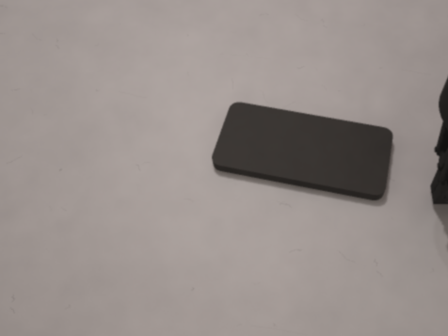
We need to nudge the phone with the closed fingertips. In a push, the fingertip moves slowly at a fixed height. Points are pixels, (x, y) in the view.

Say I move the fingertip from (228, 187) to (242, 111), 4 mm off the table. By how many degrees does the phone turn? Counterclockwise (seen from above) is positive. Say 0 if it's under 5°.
-41
